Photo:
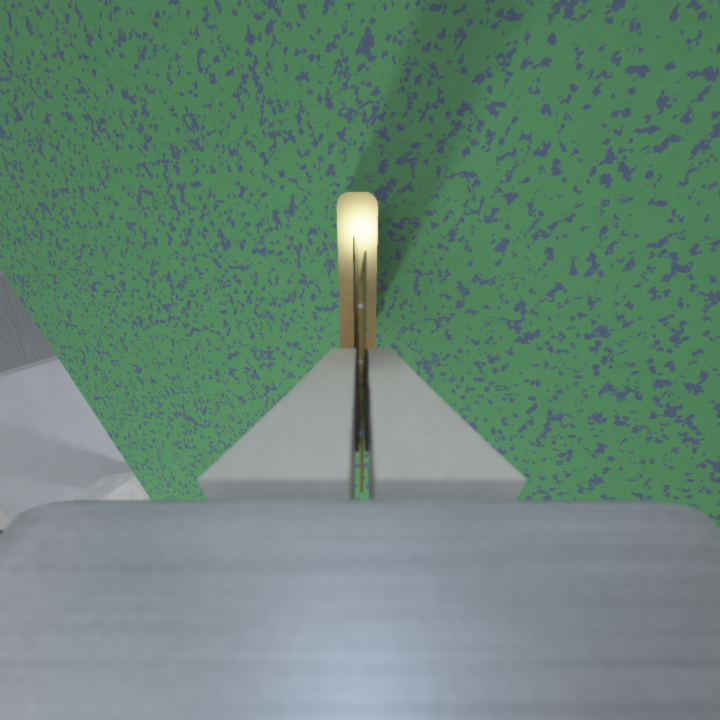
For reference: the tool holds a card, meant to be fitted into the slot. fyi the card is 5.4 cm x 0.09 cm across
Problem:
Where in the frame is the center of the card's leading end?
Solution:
[365, 310]
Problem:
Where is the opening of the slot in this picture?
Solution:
[356, 296]
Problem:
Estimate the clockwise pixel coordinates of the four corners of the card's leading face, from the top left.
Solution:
[364, 254], [366, 254], [366, 359], [364, 359]
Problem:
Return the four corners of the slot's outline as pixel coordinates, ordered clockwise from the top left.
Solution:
[352, 236], [358, 236], [358, 349], [354, 349]
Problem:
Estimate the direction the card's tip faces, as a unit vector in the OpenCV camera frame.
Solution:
[0.02, -0.38, 0.92]
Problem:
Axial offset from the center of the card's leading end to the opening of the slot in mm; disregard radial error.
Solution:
Unclear when looking along the axis: probably 0 to 17 mm. A side view would settle it.
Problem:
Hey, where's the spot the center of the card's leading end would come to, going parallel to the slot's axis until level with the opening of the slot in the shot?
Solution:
[365, 307]
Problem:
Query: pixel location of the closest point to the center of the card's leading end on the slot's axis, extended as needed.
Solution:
[355, 299]
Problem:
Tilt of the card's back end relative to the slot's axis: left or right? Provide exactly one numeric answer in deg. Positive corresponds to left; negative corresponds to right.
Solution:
1
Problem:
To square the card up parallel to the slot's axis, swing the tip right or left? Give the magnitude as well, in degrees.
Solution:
left, 1 degree
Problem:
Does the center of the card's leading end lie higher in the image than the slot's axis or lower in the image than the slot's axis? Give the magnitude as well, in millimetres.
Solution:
lower, 5.1 mm
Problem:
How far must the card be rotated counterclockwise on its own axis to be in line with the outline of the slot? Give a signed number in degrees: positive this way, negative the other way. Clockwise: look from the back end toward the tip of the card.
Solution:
0
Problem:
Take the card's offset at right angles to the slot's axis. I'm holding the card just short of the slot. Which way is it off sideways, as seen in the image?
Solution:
Right.
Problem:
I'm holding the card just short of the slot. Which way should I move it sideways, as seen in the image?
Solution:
Left.
